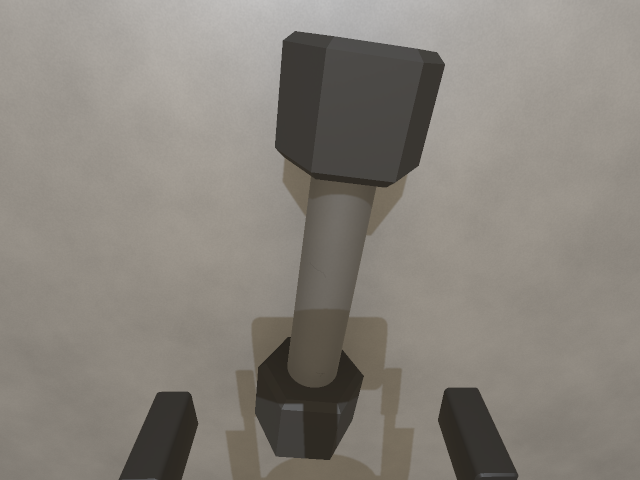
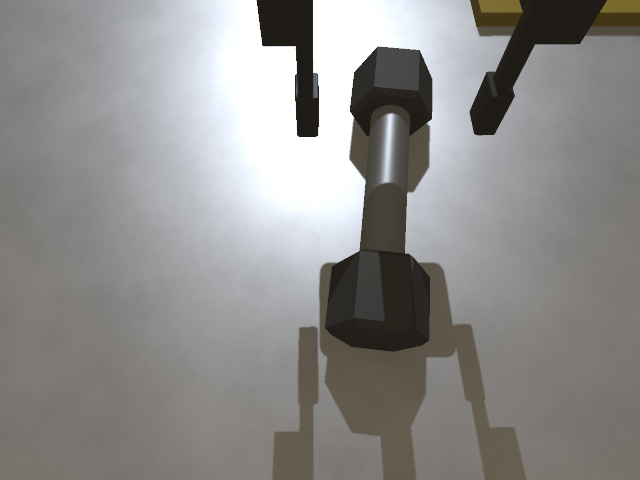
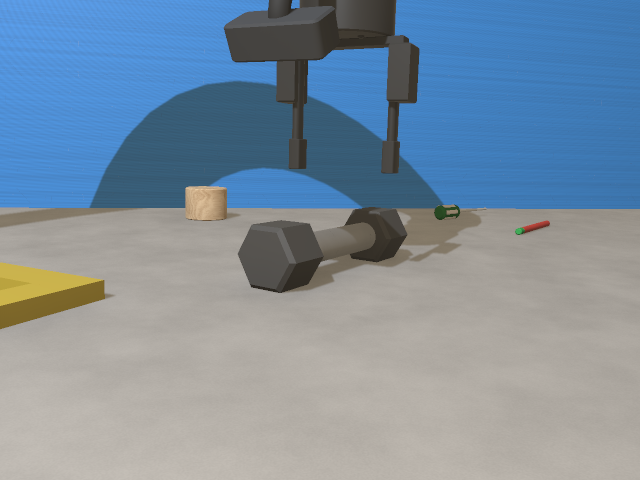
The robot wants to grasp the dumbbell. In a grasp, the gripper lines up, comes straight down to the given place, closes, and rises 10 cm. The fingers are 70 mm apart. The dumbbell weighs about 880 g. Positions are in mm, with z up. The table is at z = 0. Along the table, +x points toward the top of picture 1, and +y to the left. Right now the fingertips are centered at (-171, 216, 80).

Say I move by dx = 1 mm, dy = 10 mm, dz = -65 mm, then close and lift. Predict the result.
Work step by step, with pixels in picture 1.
Open fingertips: (214, 278) and (374, 276)
Their height above the table: 15 mm
Way in: clear.
The fingers overlap it by 19 mm from their tips.
Width at the pads: 25 mm
Once gripped, the pads press on it about 5° from head-on.
Weight: about 880 g
Center of mass: (326, 281), 3 mm horizontally from the middle of where it's gripped
The pads can hold that.
Answer: It's held firmly, and lifts cleanly.
